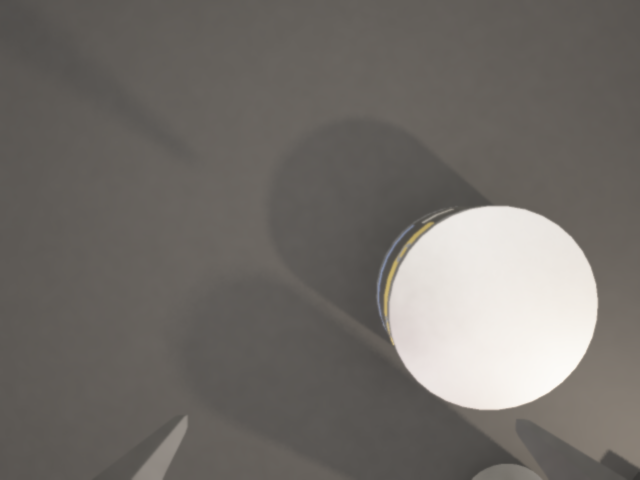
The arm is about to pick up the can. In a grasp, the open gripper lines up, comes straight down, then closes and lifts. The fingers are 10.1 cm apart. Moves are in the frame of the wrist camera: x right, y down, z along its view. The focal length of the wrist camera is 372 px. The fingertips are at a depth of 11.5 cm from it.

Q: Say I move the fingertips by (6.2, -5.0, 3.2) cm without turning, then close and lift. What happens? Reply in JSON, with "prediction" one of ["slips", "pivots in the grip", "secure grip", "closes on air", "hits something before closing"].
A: {"prediction": "closes on air"}

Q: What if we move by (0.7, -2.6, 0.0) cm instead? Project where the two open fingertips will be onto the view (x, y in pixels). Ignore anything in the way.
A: (208, 337) and (537, 341)

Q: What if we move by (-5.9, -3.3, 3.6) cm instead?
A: (72, 296) and (321, 299)

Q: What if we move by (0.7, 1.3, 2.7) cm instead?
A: (232, 419) and (497, 422)
